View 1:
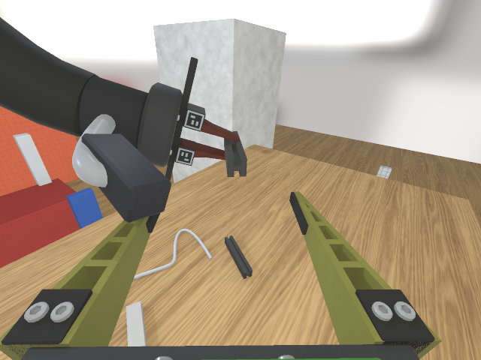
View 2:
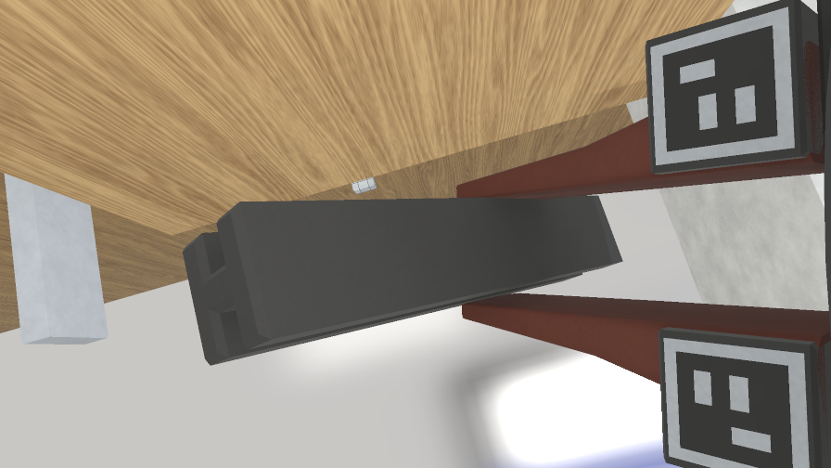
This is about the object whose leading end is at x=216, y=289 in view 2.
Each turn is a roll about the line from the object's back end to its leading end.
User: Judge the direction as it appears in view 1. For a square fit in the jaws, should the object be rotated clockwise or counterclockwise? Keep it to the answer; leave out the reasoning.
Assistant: clockwise

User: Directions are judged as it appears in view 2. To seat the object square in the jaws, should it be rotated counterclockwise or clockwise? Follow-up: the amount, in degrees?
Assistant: clockwise, 18°

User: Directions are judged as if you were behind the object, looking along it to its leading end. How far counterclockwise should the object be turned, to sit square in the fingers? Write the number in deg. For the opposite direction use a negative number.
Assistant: 18
